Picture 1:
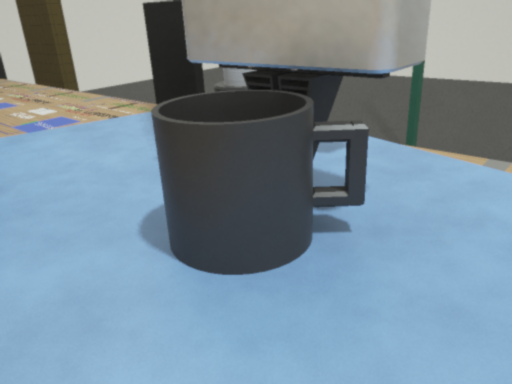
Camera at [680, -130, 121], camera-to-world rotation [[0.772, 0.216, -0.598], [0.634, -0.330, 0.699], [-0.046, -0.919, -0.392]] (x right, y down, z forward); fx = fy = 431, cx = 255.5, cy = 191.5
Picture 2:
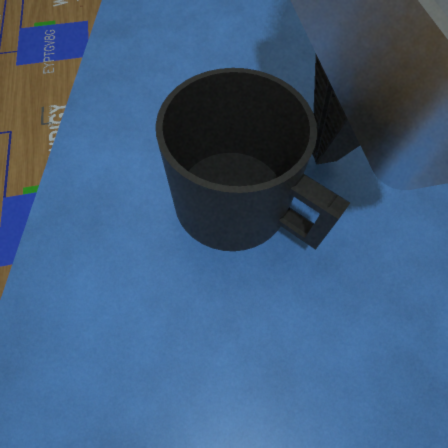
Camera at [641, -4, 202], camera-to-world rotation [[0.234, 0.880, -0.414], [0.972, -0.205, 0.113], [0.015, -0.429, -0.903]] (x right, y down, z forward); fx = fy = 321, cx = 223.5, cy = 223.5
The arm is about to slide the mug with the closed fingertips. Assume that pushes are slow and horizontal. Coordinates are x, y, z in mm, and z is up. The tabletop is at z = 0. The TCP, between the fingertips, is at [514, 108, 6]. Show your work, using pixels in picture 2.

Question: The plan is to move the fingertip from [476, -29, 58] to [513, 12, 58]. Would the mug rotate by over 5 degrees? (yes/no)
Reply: Center of mass: [240, 178]
Path: [116, 95] to [195, 129]
The line of the push goes through the center of mass.
That leaves almost no lever to turn it.
Answer: no
